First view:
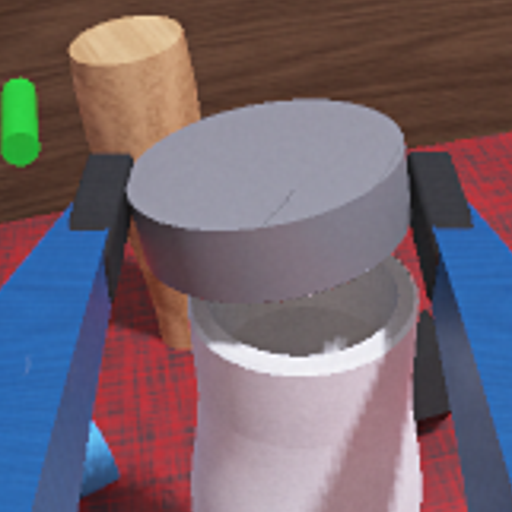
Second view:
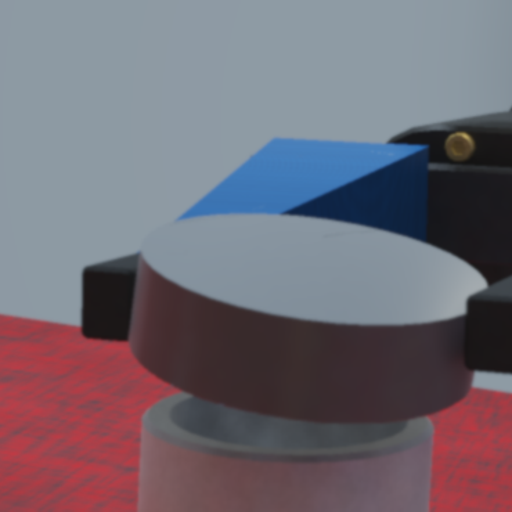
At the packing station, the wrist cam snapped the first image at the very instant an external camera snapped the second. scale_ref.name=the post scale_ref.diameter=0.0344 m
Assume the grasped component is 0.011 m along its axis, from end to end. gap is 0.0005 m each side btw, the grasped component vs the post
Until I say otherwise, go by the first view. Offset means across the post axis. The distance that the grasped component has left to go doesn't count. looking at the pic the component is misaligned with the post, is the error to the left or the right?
to the left
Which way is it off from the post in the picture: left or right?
Left
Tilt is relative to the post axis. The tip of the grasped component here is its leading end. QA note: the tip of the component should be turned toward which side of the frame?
Left
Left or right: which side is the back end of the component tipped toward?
Left
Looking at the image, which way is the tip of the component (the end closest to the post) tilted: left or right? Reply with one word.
right
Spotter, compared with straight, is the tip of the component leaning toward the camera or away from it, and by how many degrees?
Toward the camera, 4°
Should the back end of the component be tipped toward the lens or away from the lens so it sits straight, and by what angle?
Toward the lens, 4°
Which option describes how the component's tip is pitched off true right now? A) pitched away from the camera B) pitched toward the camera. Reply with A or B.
B
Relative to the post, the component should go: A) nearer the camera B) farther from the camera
A
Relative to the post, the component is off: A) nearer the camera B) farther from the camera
B
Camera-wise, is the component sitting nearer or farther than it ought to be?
farther
